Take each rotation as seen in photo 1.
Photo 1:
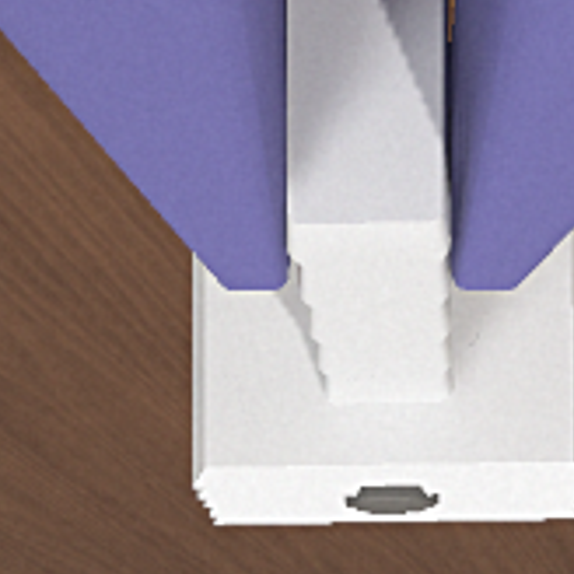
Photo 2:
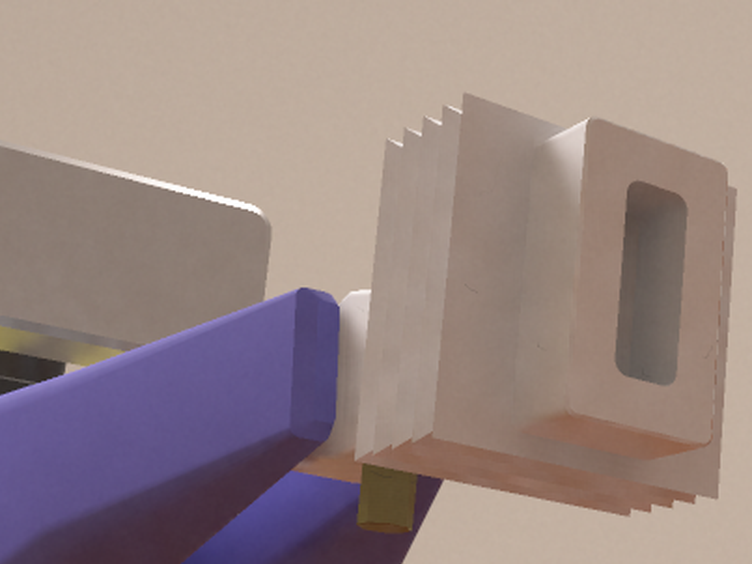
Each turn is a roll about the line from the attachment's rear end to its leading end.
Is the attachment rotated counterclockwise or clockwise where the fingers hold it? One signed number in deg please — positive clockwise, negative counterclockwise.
0
